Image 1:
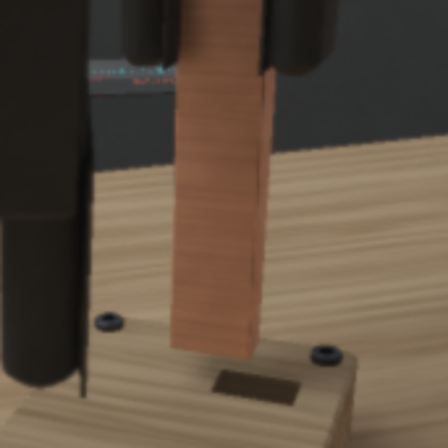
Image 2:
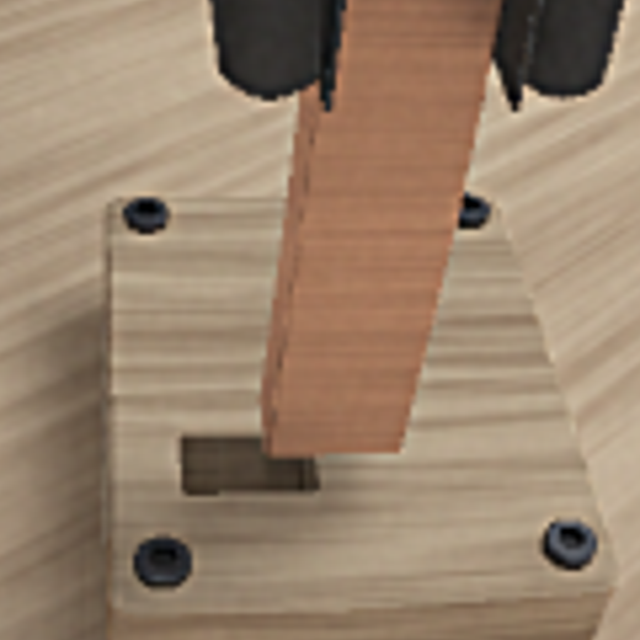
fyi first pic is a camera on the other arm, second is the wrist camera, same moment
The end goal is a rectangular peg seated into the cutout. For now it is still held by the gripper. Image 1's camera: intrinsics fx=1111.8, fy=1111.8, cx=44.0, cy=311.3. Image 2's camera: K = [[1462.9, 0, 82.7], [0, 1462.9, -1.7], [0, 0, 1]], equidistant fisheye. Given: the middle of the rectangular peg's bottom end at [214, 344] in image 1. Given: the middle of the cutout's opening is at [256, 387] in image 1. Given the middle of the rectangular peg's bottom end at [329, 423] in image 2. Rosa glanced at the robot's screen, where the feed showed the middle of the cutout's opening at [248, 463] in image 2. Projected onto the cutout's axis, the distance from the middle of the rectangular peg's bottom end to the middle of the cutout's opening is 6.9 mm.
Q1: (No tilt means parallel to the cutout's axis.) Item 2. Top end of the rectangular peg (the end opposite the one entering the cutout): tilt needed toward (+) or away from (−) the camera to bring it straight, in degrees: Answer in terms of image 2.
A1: -3°
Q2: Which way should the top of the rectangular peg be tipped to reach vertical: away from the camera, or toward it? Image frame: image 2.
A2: away
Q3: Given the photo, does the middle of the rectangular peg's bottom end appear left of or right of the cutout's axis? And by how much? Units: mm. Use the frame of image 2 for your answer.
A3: 8.1 mm right
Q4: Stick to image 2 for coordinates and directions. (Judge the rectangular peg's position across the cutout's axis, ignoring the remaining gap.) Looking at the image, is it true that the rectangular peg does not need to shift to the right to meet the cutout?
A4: Yes
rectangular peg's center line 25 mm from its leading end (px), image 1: [220, 212]
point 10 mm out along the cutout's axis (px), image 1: [259, 338]
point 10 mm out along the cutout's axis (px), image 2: [255, 401]
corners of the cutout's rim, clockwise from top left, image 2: [178, 434], [311, 432], [320, 492], [181, 495]
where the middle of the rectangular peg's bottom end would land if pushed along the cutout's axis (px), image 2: [322, 465]
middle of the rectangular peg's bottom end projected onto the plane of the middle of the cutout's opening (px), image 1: [213, 378]
